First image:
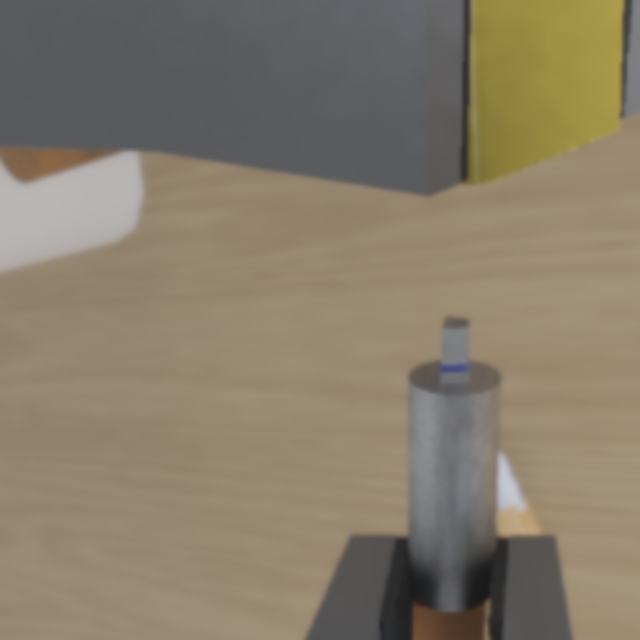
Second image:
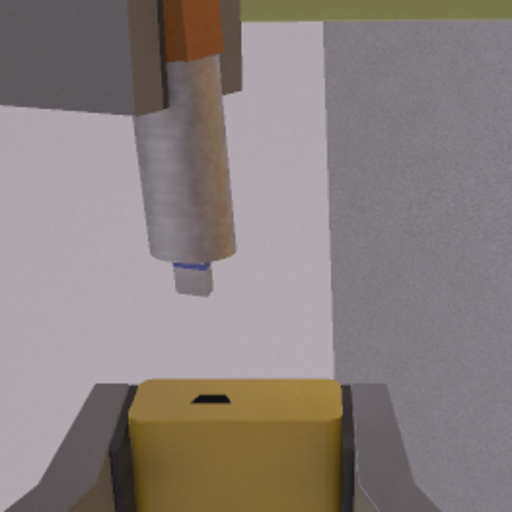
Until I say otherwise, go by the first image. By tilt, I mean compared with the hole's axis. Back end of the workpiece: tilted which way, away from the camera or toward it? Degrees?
Toward the camera, 2°

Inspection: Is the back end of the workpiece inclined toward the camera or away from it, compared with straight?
The back end is inclined 2° toward the camera.

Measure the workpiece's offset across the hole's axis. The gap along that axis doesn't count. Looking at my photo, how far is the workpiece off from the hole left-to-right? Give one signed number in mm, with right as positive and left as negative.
-2.0 mm

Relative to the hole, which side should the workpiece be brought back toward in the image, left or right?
Right

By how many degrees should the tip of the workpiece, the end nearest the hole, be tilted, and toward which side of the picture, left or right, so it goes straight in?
3° to the left

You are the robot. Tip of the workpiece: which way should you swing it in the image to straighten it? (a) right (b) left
b

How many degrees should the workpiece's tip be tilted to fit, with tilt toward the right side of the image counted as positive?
-3°
